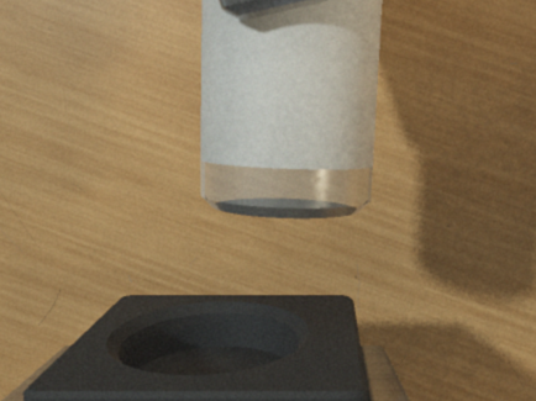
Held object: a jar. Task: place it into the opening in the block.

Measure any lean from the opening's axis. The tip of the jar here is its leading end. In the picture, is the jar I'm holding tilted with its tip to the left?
Yes
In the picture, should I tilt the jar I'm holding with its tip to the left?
No
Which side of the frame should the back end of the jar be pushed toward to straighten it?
Left
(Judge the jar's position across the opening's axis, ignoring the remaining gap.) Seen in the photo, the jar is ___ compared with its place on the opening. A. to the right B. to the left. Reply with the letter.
A
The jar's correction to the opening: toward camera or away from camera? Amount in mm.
Away from camera, 3.3 mm.
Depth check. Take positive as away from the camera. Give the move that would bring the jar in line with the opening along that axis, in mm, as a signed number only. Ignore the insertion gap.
+3.3
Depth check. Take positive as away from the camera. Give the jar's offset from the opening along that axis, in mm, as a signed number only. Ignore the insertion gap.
-3.3
